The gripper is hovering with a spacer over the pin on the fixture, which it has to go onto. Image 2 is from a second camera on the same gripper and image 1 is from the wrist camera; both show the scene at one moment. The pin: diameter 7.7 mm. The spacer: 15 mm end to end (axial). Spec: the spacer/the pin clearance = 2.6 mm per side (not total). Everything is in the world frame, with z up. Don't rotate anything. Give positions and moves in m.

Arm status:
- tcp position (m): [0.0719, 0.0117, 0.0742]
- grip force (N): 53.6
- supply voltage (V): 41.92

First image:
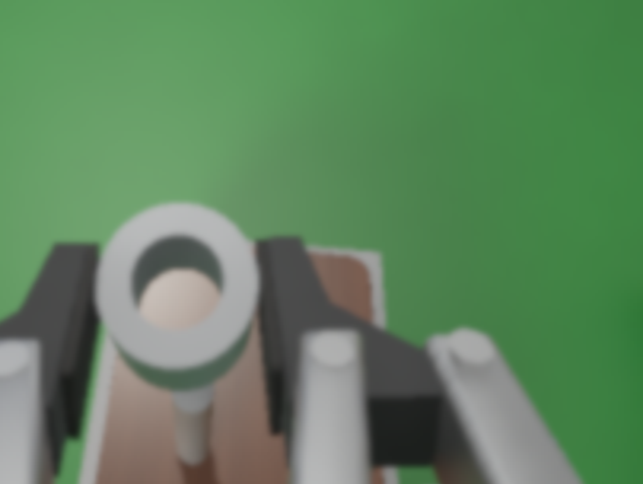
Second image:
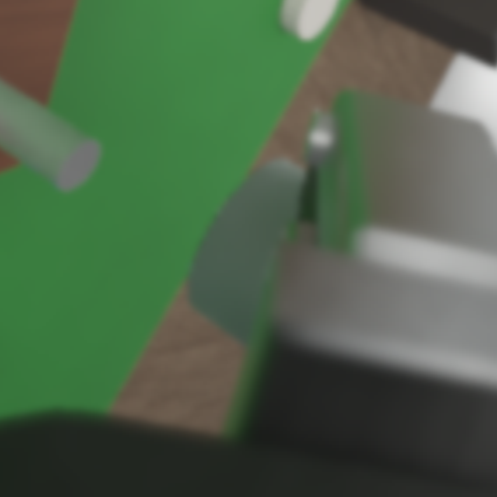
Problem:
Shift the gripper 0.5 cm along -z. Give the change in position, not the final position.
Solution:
[0.0000, 0.0000, -0.0050]
